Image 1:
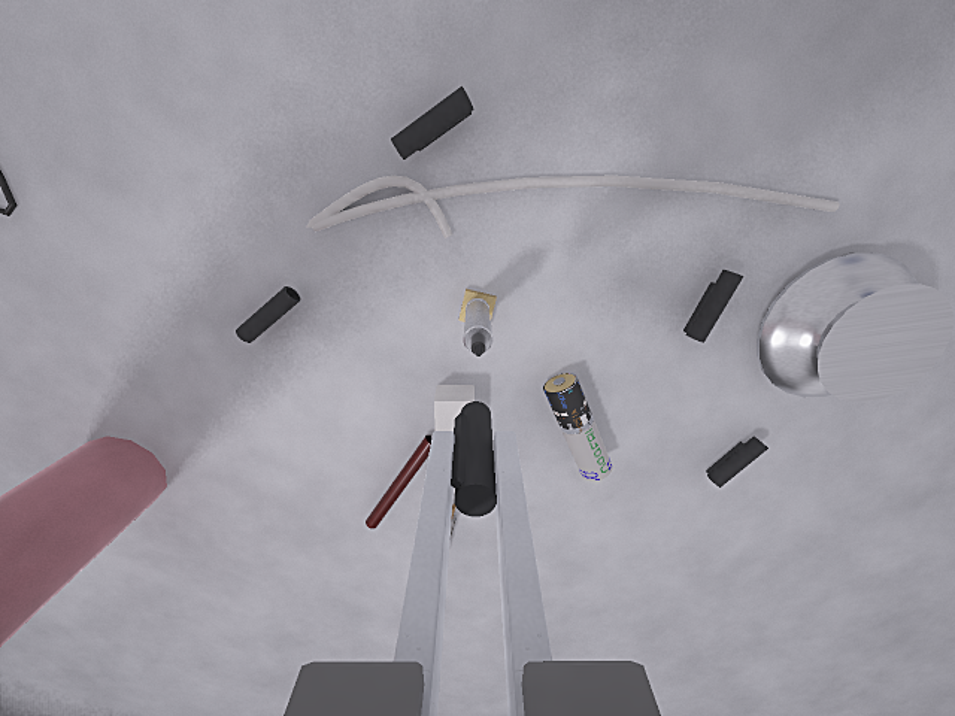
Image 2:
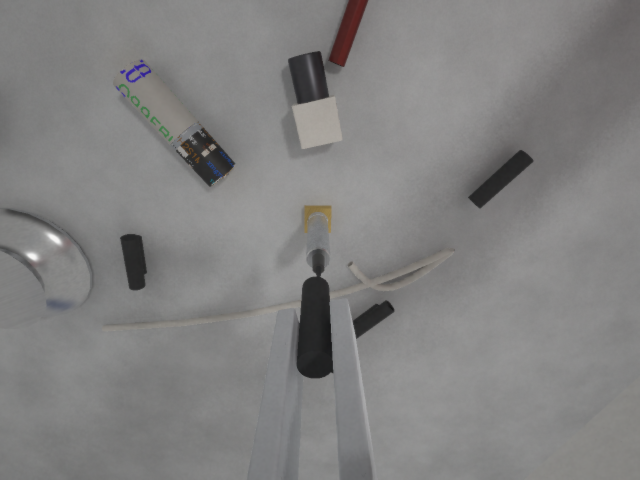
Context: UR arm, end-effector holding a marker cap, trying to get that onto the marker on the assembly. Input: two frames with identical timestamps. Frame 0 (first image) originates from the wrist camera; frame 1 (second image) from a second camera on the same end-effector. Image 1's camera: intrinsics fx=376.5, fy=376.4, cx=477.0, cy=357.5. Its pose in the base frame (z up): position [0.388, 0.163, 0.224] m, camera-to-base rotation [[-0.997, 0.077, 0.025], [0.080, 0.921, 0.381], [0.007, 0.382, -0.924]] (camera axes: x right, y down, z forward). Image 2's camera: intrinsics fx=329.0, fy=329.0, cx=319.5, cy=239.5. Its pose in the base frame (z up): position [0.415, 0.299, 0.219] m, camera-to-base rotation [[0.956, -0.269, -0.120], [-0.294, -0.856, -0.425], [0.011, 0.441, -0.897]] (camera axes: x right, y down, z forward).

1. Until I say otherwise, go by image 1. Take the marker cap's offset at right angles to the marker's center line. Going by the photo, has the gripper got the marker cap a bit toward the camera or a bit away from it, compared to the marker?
A bit away from the camera, 11 mm.
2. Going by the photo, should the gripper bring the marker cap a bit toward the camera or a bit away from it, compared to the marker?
A bit toward the camera, 11 mm.
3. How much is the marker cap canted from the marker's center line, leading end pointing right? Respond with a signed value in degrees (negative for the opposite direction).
0
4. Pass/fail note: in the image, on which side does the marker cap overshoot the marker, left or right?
Left
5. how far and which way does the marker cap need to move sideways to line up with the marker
1 mm right
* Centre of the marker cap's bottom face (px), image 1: (475, 414)
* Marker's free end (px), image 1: (478, 354)
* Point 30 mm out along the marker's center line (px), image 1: (479, 389)
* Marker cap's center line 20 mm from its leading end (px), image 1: (475, 451)
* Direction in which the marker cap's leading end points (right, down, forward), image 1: [0.00, -0.40, 0.92]
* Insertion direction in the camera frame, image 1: [-0.01, -0.38, 0.92]
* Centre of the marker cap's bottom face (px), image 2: (315, 287)
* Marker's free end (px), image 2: (318, 276)
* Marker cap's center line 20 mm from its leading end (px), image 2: (315, 320)
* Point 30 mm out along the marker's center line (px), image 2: (319, 317)
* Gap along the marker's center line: 26 mm
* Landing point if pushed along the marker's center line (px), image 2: (315, 255)
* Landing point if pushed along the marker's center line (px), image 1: (475, 380)
